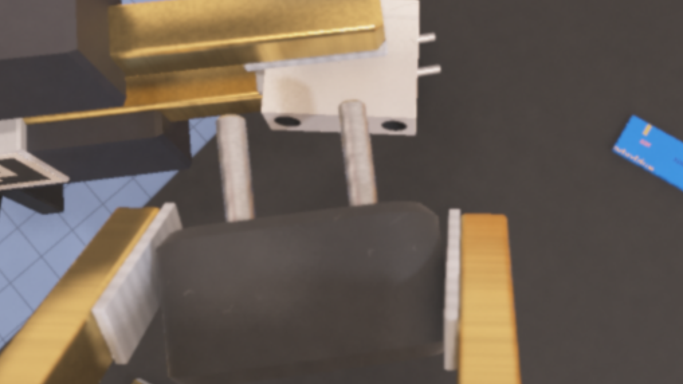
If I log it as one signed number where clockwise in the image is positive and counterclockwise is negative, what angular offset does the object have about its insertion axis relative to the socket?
-3°
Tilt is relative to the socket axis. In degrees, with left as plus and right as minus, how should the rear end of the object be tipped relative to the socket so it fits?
+10°
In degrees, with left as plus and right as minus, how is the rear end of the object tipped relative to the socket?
-10°
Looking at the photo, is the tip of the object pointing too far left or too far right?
It's pointing too far left.
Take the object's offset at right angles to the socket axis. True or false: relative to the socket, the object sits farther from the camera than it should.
False
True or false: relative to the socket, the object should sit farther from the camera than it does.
True
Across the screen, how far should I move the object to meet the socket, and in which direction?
8.3 mm to the right
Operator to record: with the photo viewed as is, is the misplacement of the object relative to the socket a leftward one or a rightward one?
Leftward
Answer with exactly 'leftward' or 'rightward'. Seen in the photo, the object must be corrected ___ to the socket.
rightward
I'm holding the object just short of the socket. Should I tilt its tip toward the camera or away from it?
Away from the camera.
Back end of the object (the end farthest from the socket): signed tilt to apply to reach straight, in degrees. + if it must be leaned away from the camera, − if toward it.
-6°
